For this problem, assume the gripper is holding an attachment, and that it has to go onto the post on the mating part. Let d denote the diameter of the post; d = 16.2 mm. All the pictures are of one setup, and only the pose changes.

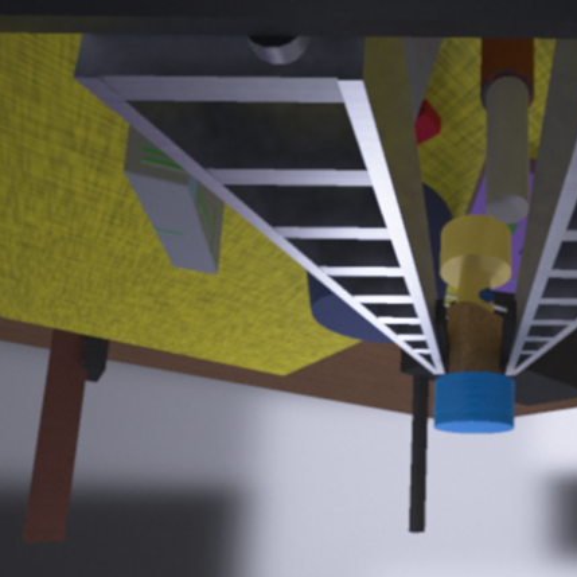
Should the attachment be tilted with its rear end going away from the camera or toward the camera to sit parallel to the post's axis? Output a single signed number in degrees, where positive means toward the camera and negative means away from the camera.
0
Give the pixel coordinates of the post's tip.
[507, 210]
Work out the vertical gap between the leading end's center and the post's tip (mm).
11.2

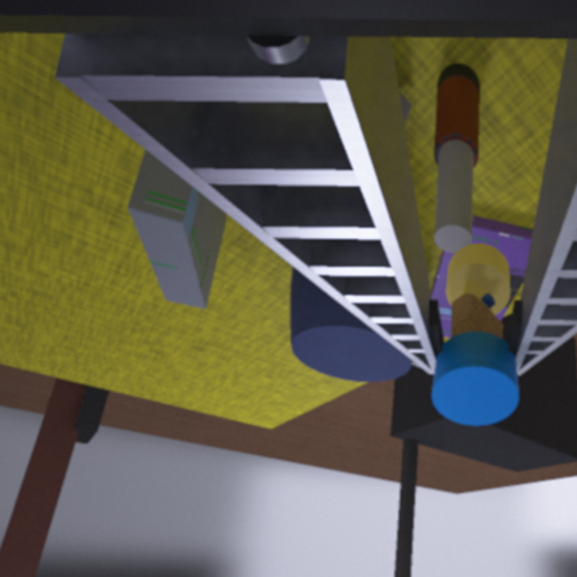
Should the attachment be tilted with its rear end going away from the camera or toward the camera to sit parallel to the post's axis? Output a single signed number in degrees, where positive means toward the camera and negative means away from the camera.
-19
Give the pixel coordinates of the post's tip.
[453, 239]
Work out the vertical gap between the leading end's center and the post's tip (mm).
17.6

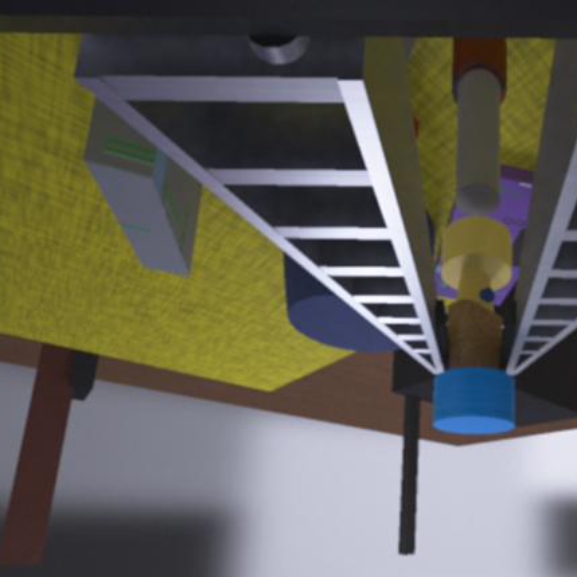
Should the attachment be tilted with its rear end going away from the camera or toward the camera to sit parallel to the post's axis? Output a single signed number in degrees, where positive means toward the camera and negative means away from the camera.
0
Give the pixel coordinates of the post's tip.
[477, 200]
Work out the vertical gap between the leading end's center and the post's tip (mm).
10.7

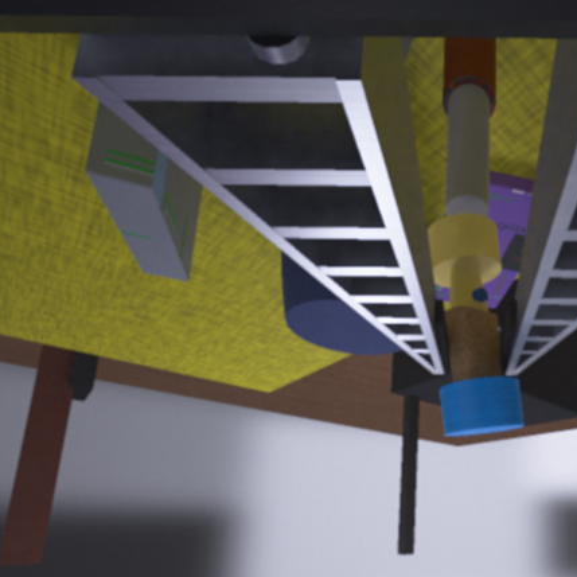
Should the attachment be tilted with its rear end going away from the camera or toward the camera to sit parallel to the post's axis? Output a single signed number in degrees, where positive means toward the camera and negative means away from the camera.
8
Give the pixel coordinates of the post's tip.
[467, 211]
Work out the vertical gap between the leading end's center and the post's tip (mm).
12.5

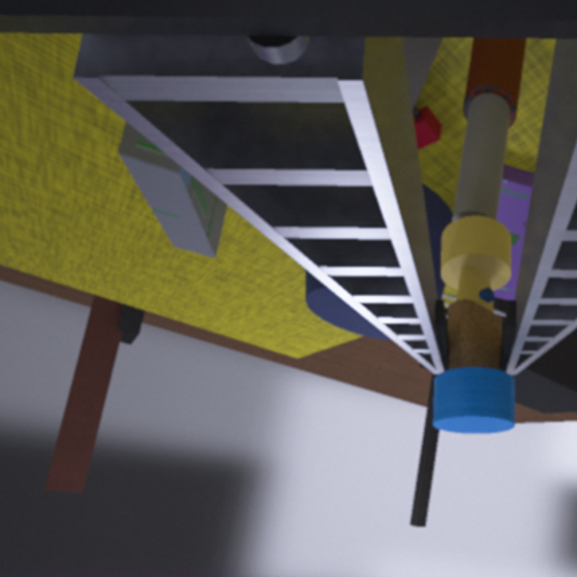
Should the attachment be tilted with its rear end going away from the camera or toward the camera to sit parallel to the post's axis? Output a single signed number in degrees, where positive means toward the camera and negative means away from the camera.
-4
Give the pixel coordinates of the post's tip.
[473, 225]
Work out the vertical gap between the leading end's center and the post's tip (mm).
5.4
